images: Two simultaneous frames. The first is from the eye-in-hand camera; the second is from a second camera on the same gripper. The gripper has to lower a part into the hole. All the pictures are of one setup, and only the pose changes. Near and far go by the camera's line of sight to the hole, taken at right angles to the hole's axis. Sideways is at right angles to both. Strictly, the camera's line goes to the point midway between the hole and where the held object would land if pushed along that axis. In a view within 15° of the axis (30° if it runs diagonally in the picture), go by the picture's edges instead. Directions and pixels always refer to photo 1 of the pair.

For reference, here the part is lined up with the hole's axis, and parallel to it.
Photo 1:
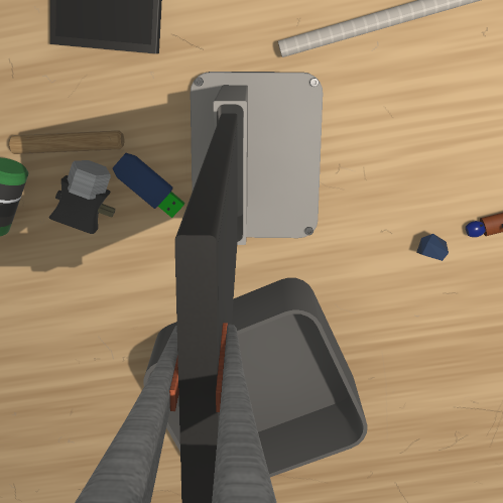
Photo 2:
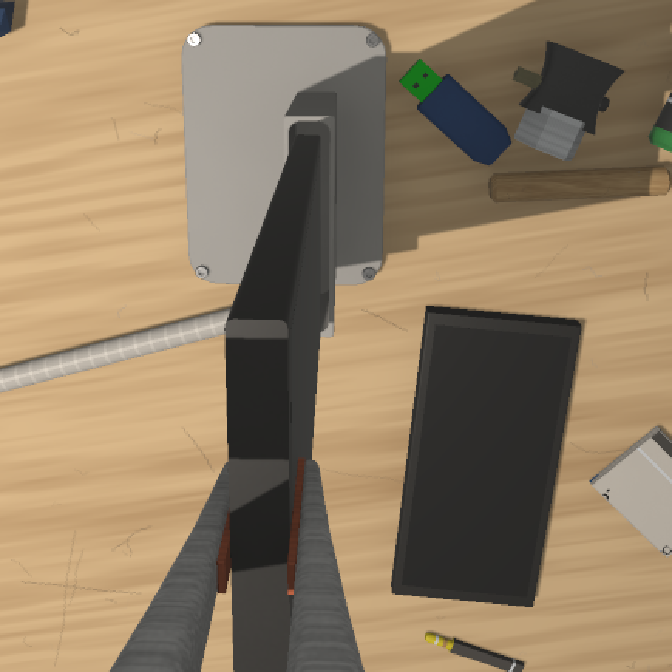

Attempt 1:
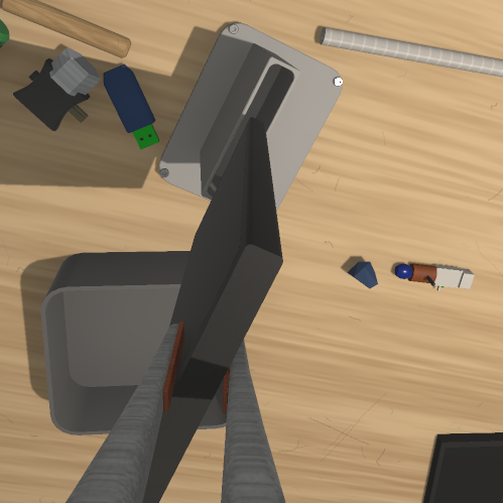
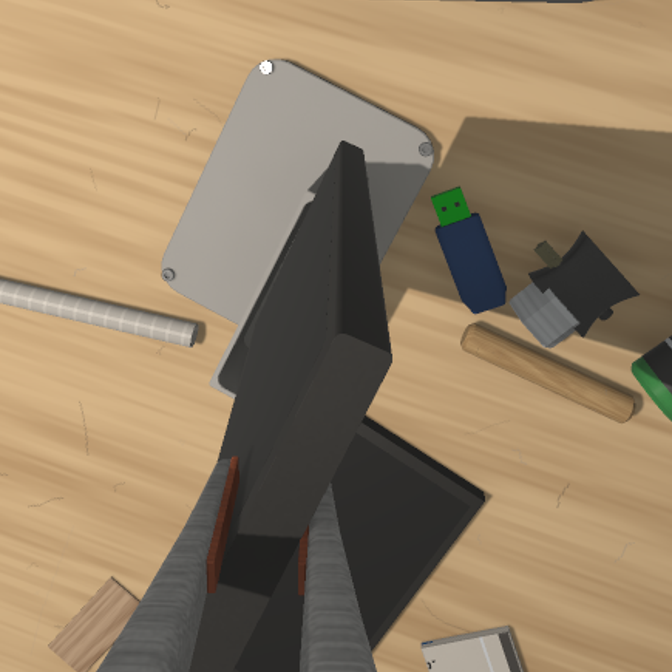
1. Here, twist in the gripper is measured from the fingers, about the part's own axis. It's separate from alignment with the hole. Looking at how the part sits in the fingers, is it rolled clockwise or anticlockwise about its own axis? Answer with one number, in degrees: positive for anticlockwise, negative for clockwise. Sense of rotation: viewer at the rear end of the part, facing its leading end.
-24
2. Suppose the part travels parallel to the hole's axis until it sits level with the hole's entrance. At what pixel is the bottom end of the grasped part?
(228, 179)

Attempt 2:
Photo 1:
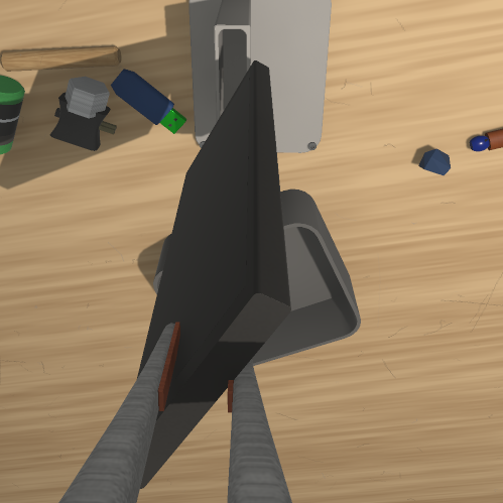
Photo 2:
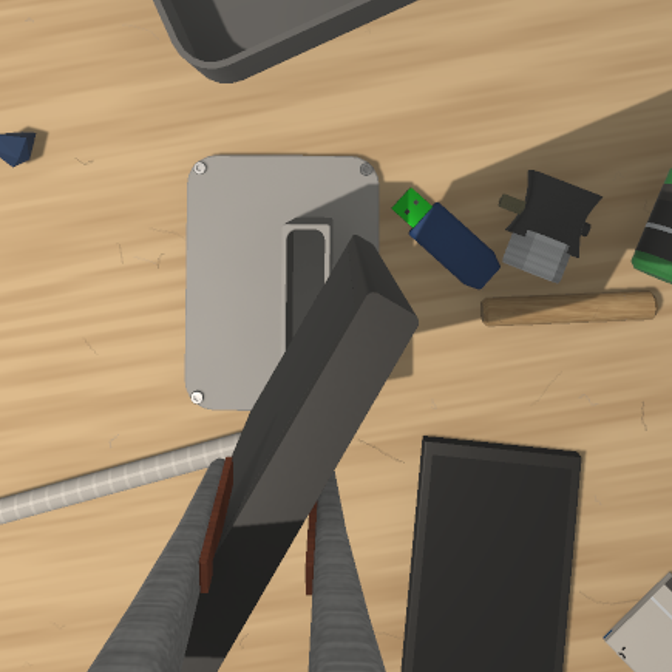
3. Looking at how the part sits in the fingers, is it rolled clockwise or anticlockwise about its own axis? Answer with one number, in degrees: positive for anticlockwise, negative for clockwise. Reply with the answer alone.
-30
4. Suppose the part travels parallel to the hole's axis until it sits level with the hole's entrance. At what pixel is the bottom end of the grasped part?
(227, 111)

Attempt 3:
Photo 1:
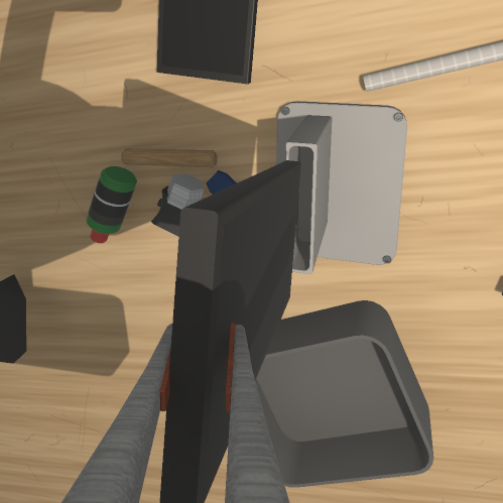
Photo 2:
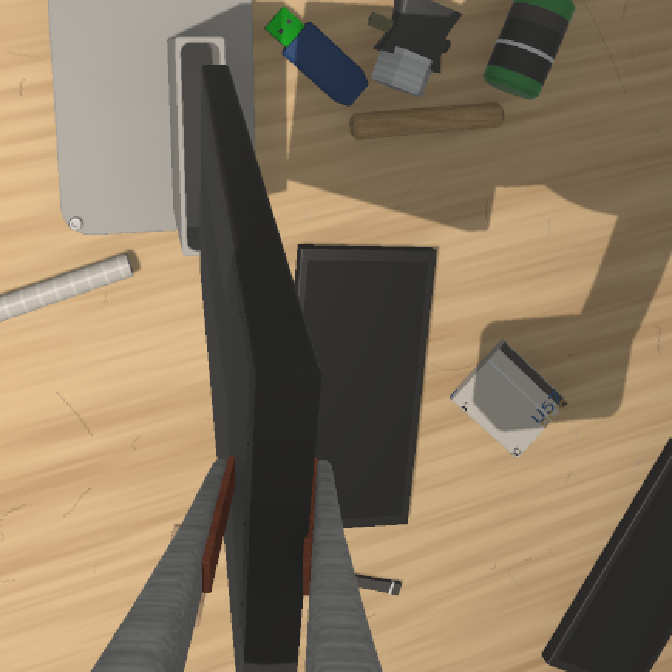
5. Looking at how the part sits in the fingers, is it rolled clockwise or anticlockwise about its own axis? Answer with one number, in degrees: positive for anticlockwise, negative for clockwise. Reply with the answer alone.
-4
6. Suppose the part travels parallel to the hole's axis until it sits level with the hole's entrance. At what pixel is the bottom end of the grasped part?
(298, 205)

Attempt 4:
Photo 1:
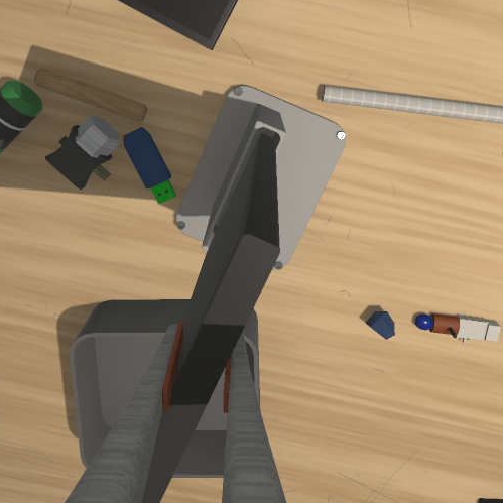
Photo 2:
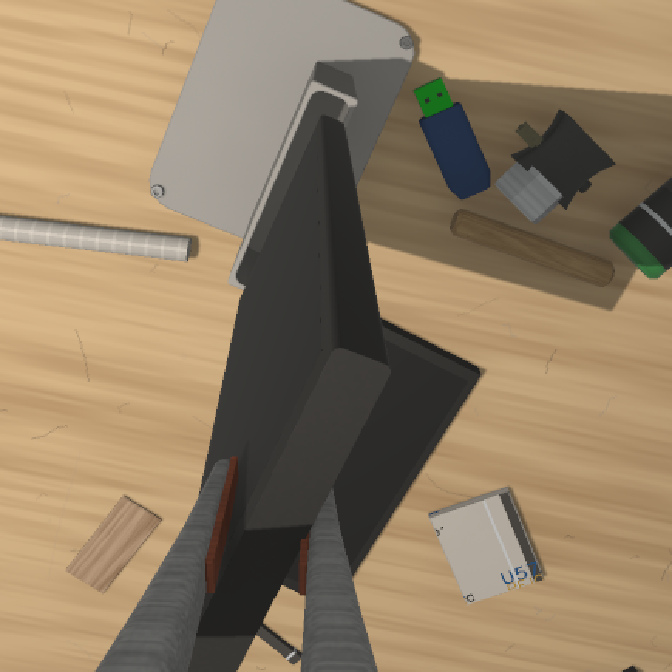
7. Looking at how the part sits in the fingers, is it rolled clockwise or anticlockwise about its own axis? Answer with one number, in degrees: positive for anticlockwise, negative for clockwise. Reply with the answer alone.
-24
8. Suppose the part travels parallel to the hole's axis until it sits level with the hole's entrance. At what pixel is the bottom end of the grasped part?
(241, 188)
